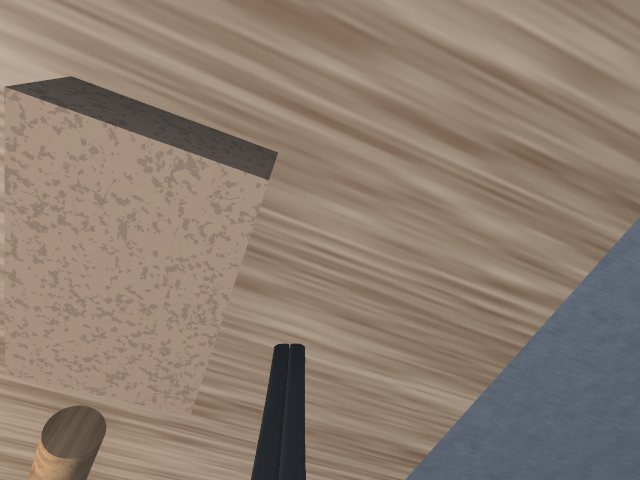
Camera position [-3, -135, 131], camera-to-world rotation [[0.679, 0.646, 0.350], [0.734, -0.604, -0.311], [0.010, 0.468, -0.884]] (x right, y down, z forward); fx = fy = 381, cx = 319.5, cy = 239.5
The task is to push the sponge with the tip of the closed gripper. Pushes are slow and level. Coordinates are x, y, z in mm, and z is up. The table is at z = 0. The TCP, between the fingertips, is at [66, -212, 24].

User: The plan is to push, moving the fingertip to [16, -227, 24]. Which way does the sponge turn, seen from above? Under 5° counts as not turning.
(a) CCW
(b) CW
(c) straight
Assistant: c
